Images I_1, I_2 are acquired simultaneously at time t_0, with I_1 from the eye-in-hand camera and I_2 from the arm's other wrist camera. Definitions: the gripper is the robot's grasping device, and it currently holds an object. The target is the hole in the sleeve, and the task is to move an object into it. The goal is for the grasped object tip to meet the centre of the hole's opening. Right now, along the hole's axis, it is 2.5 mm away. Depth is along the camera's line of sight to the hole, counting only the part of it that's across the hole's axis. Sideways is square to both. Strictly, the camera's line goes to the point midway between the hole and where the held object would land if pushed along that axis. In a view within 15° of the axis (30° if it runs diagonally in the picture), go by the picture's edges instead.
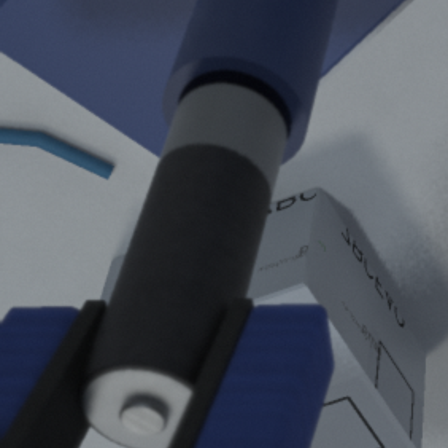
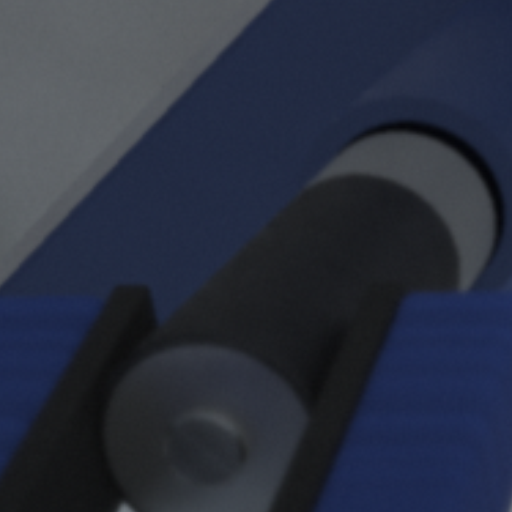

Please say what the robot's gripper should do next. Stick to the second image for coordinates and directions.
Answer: It's lined up and straight, so push it straight in.
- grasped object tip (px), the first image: (231, 127)
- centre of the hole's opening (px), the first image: (235, 116)
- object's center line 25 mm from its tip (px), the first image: (193, 255)
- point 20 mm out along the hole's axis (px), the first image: (205, 215)
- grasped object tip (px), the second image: (406, 218)
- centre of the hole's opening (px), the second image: (413, 209)
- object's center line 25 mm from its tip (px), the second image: (321, 316)
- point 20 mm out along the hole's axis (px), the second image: (349, 283)
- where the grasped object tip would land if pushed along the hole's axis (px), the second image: (413, 209)
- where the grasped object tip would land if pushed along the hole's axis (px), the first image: (235, 116)
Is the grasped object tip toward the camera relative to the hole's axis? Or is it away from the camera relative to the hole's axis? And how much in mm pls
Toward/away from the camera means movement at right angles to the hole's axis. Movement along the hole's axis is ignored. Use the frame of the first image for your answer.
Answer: 0.0 mm
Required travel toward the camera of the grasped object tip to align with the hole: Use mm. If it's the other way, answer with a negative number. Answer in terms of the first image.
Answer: 0.0
